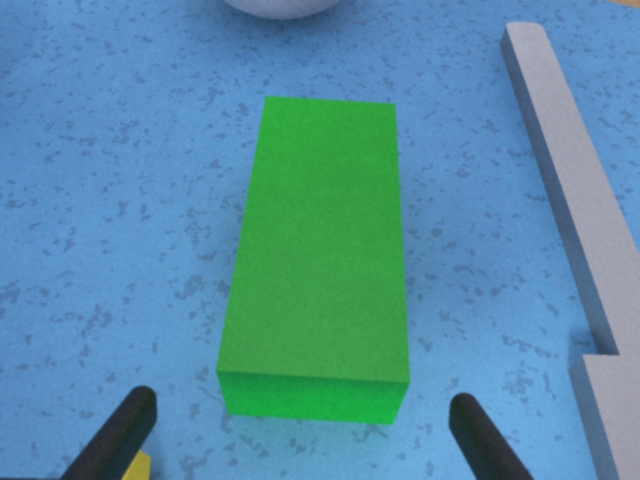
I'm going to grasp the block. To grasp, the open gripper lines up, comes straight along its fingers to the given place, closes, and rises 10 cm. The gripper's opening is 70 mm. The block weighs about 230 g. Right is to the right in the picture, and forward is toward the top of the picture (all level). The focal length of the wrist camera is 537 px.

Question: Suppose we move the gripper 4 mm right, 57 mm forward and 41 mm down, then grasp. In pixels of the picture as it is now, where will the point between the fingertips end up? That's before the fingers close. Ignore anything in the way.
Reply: (317, 297)

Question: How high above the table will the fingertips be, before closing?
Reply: 12 mm

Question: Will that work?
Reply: Yes

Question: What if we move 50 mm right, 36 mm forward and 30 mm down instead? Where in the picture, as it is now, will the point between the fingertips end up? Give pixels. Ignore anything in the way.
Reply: (456, 336)

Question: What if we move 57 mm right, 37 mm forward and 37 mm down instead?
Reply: (472, 343)
